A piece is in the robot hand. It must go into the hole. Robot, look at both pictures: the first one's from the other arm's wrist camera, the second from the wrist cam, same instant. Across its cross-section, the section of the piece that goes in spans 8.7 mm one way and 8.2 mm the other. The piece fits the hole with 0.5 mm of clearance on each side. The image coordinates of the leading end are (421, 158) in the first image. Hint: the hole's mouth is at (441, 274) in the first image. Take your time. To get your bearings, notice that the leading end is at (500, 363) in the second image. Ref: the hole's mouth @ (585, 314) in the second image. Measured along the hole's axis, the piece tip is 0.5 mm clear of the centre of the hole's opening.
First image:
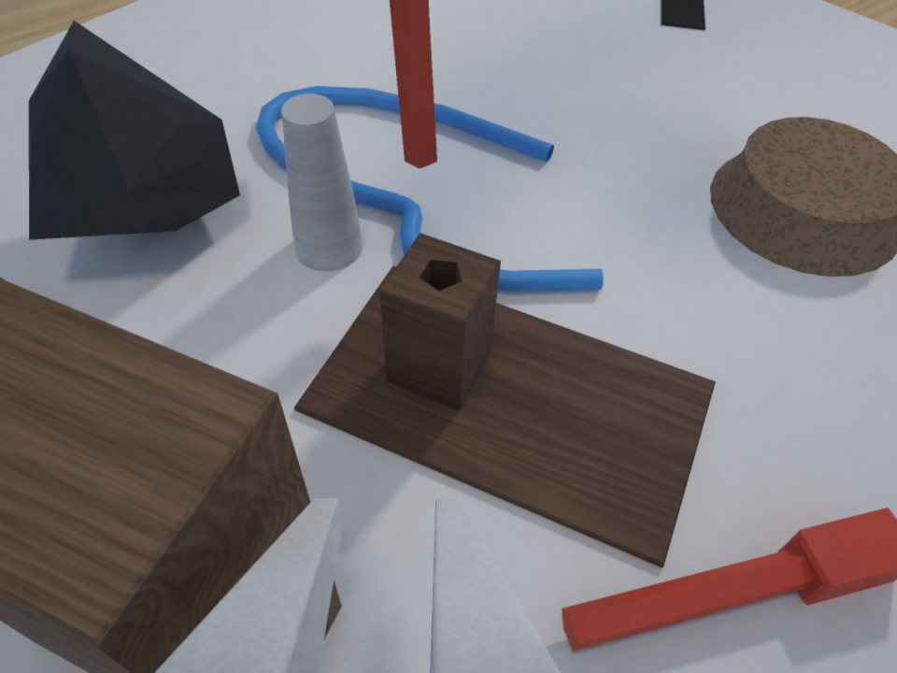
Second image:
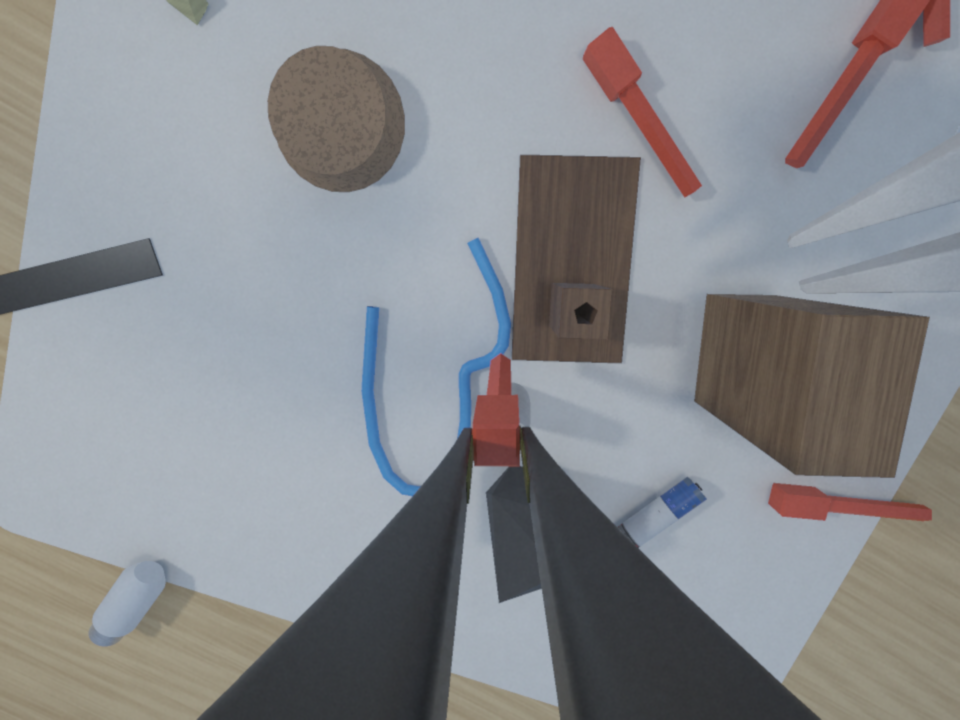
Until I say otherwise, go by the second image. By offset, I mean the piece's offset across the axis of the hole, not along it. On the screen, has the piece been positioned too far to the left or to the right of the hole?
It has been positioned too far to the left.
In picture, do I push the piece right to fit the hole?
Yes
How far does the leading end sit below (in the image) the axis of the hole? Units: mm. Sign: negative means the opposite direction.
21.1
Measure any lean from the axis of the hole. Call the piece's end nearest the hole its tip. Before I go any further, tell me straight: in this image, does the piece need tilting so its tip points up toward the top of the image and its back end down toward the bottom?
No
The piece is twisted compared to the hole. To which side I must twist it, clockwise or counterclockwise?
Clockwise
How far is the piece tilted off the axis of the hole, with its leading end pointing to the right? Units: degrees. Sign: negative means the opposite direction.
2
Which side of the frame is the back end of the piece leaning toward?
Left
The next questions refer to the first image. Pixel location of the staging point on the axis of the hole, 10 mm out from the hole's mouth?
(442, 243)
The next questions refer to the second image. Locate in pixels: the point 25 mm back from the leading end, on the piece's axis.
(499, 382)
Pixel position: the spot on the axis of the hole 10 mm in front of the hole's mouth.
(590, 317)
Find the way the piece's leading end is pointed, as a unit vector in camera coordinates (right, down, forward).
[0.06, -0.28, 0.96]
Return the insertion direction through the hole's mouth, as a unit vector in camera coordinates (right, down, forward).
[0.03, -0.21, 0.98]
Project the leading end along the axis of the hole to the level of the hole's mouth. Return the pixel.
(500, 363)
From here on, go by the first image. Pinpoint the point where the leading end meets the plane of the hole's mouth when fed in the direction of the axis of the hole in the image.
(421, 160)
